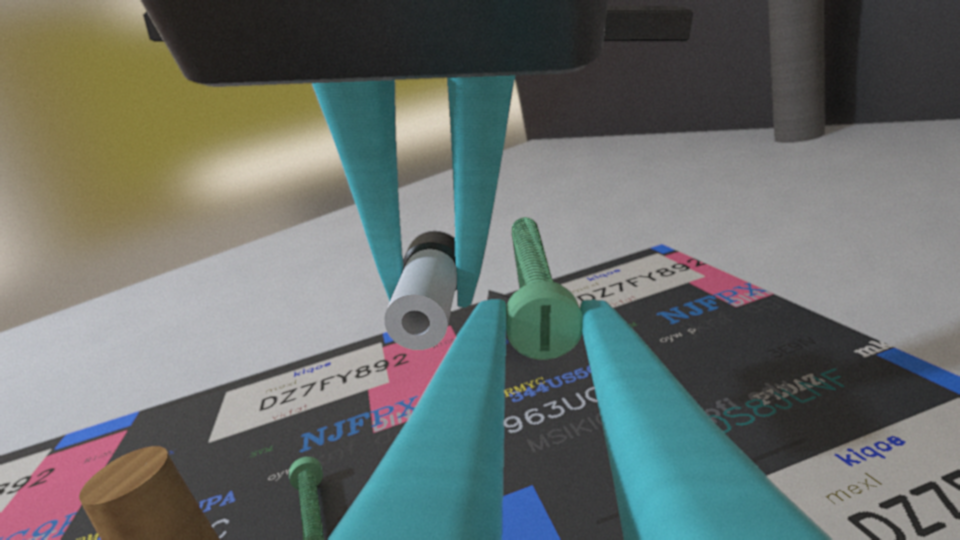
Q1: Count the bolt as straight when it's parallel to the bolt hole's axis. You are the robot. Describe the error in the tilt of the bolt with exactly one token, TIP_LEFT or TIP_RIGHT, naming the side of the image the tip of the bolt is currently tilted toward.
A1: TIP_LEFT

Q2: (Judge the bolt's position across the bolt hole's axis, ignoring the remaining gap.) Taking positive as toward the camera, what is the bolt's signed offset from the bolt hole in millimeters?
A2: +27.9 mm

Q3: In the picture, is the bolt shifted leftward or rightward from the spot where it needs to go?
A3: It's shifted rightward.

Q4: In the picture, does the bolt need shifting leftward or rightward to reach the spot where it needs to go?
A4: It needs shifting leftward.

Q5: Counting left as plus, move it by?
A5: 20.7 mm
